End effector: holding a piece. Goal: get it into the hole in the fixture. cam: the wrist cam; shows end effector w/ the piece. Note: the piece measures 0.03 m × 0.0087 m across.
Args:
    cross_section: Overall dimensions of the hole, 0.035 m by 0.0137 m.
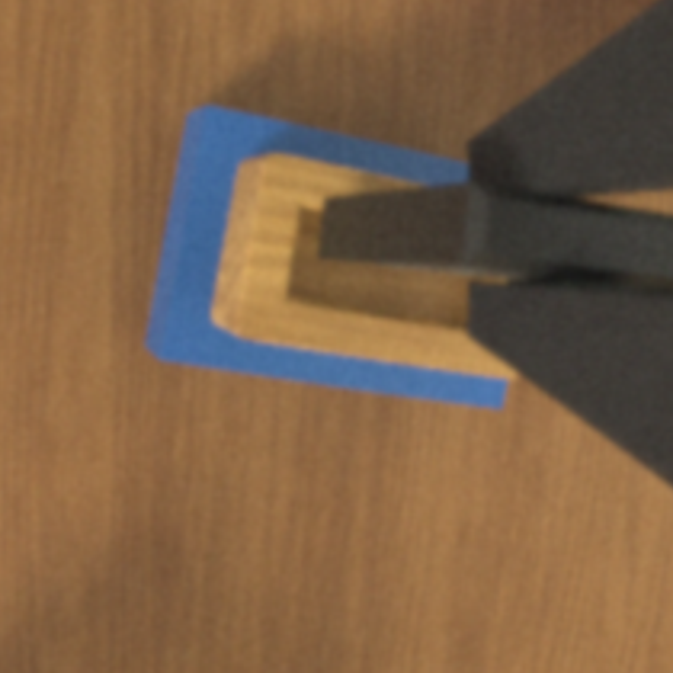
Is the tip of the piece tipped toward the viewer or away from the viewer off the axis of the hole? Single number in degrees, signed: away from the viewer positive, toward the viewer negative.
-2
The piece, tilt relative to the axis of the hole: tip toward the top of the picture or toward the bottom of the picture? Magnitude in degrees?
2° down
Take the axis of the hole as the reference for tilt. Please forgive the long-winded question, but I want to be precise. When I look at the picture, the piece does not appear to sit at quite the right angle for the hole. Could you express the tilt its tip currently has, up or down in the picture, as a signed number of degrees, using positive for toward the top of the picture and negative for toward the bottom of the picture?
-2°
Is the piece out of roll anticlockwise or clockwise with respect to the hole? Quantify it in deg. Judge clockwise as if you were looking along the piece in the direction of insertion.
4° anticlockwise
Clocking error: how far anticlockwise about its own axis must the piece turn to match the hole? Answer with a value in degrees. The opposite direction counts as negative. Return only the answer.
-4
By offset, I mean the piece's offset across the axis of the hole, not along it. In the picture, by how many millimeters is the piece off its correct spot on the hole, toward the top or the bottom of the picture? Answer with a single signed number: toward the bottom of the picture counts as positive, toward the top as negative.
-5.0 mm
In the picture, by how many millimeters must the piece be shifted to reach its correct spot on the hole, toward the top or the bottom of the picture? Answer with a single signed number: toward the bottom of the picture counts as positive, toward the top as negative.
+5.0 mm
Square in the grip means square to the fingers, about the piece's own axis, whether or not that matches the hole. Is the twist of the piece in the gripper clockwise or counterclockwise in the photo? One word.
clockwise
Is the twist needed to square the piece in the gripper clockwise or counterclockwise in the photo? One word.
counterclockwise
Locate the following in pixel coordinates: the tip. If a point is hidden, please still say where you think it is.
(410, 239)
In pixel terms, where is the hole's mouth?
(402, 272)
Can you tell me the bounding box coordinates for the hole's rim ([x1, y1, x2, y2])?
[287, 206, 508, 332]
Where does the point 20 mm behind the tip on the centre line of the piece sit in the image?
(475, 239)
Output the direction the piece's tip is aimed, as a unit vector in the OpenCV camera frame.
[-0.24, 0.00, 0.97]
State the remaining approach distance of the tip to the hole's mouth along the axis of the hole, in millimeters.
4.0 mm
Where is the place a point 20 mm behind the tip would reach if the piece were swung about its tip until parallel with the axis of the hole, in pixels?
(471, 244)
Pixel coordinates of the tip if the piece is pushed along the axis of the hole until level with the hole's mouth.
(400, 238)
